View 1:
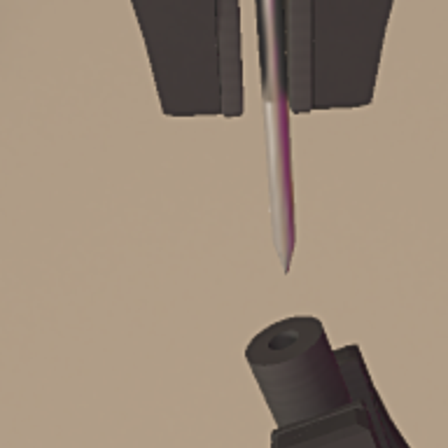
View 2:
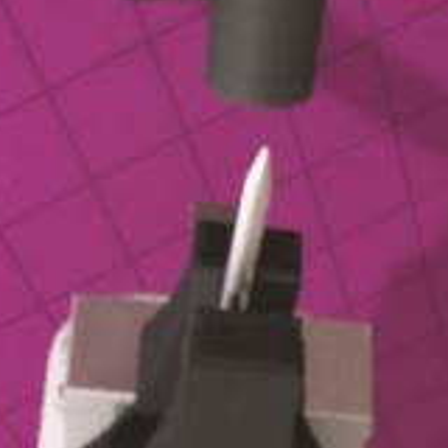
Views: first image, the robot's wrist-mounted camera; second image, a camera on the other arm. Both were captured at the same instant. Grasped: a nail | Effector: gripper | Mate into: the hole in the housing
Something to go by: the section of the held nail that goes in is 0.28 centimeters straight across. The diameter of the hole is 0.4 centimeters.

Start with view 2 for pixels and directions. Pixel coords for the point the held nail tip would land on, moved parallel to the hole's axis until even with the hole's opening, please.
(275, 72)
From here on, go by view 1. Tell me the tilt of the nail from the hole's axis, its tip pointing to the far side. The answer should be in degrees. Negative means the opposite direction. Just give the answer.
5
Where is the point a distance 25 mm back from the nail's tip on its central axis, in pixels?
(271, 44)
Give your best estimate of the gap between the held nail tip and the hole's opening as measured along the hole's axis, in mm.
7 mm
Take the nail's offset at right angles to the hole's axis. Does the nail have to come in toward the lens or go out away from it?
in
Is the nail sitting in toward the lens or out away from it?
out
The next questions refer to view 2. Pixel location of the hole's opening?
(259, 84)
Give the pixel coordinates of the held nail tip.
(266, 146)
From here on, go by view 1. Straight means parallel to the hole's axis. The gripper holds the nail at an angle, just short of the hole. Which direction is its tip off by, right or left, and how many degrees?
Left, 16 degrees
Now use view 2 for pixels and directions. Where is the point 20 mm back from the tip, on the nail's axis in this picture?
(236, 285)
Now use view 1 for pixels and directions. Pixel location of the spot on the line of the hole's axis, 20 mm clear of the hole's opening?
(219, 188)
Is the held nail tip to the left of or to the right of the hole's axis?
right
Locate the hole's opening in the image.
(283, 340)
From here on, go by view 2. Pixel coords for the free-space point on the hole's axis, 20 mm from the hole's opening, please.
(237, 277)
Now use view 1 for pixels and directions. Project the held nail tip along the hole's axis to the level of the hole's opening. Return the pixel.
(307, 324)
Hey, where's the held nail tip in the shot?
(286, 272)
